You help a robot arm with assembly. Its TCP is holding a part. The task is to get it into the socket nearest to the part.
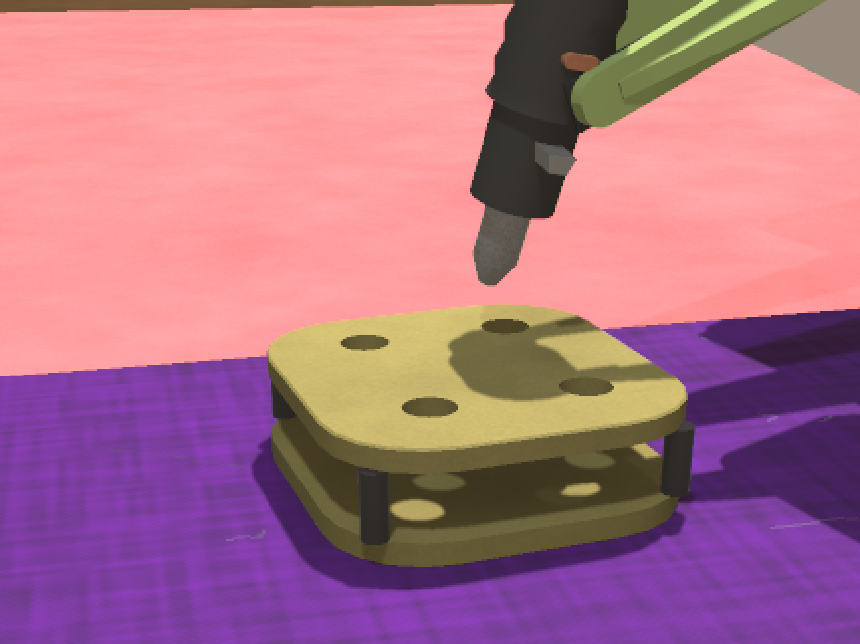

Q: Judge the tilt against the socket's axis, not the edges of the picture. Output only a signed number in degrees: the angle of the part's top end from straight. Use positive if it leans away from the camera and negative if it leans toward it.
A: -4.9
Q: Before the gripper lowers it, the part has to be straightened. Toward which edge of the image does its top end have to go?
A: Left
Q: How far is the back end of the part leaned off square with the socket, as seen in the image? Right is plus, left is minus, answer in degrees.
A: 14.9°
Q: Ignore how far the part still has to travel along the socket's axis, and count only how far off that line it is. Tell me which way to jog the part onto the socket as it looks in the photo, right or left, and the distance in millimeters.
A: Right, 3.6 millimeters
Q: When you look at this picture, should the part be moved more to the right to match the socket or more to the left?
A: right
